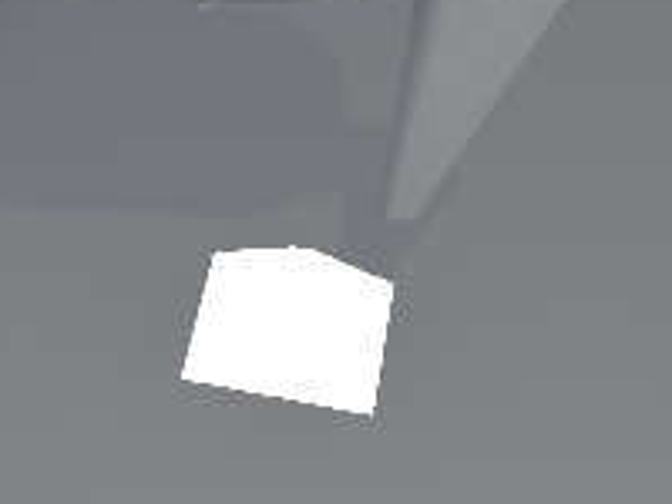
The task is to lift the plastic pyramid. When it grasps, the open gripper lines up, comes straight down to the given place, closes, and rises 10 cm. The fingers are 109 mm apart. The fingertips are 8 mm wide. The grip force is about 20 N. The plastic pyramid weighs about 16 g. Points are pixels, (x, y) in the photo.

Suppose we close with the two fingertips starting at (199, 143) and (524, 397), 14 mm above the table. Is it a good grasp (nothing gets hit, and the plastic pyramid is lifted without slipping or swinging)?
No.
